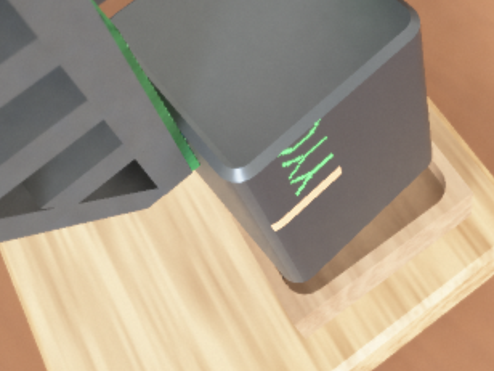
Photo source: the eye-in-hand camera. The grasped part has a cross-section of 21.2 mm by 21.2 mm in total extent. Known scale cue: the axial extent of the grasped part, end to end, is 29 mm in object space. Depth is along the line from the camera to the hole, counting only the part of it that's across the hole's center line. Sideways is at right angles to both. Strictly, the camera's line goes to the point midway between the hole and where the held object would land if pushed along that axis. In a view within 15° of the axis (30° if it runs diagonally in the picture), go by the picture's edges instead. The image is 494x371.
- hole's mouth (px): (327, 170)
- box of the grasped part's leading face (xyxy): [193, 52, 431, 283]
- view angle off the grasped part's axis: 25 degrees
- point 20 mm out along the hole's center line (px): (303, 103)
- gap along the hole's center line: 8.7 mm
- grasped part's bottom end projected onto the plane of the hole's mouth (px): (320, 183)

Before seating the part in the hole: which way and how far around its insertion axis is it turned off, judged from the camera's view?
counterclockwise 8°

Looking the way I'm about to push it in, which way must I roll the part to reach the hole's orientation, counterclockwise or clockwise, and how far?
Clockwise, 8°.

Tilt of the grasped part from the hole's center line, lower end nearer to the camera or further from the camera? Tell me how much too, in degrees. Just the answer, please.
nearer, 2 degrees

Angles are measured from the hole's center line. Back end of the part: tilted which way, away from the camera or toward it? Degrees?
Away from the camera, 2°

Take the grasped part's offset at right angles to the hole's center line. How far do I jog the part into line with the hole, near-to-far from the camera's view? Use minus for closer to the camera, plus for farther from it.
+1.2 mm

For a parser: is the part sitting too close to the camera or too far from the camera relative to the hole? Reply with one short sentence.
It is too close to the camera.
